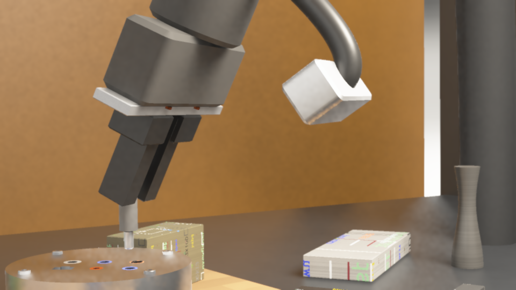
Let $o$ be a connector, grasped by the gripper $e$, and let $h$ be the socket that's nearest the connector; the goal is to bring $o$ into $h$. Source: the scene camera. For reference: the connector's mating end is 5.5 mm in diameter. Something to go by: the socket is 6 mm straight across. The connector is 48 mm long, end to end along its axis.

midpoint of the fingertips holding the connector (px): x=127, y=196
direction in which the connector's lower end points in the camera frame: [0.01, 1.00, 0.04]

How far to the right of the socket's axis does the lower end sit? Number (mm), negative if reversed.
0
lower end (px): x=128, y=248
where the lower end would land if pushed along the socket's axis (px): x=129, y=269
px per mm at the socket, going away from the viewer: 0.3
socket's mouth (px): x=129, y=268
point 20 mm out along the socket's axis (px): x=129, y=234
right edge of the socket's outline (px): x=135, y=268

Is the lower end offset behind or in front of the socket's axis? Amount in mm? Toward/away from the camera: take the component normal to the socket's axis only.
Unclear from this view: probably between 6 mm in front and 7 mm behind. I'd look again from closer, or from another side.
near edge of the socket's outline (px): x=130, y=269
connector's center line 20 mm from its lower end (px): x=128, y=214
